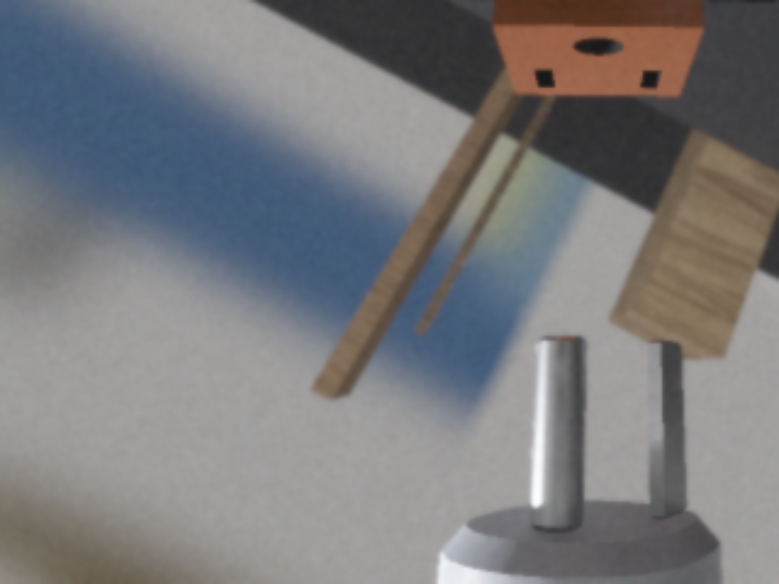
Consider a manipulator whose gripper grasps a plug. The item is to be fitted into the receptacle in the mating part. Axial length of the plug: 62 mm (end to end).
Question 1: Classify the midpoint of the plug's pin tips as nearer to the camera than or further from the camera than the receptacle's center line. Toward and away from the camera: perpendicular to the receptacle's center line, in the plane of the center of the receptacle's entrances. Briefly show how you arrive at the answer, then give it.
Leading end at (589, 339), receptacle at (598, 64)
Gap along the axis ≈ 28.5 mm
Pushed straight in, it lands at (593, 74)
Its miss has a component of 9.9 px further from the camera
Scale that way ≈ 2.77 px/mm
Offset = 9.9 / 2.77 = 3.6 mm
Answer: Further

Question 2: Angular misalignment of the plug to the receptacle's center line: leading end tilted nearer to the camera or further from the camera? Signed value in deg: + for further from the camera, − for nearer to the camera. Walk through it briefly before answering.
If it were straight, the plug would be seen about 91° from end-on
It's seen about 87° from end-on
Its rear end leans 91 - 87 = 4° nearer to the camera, so its leading end points further from the camera
Answer: 4

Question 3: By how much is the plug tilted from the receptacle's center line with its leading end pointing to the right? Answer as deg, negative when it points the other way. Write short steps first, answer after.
Leading end at (589, 339)
10 mm back along its center line: (587, 453)
If it were straight, that would be at (587, 452)
The difference has a component of 0.3 px to the left
At about 10.34 px/mm, that's 0.3 / 10.34 = 0.0 mm
Its rear end leans asin(0.0 / 10) = 0° that way
Answer: 0

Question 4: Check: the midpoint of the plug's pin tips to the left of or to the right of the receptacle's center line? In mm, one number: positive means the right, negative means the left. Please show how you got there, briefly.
Leading end at (589, 339), receptacle at (598, 64)
Gap along the axis ≈ 28.5 mm
Pushed straight in, it lands at (593, 74)
Its miss has a component of 4.5 px to the left
Scale that way ≈ 8.61 px/mm
Offset = 4.5 / 8.61 = 0.5 mm
Answer: -0.5

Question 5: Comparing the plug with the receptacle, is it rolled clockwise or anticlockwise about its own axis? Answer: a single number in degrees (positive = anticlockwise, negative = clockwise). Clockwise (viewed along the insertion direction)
26

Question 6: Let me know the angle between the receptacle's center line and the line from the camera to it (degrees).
71°
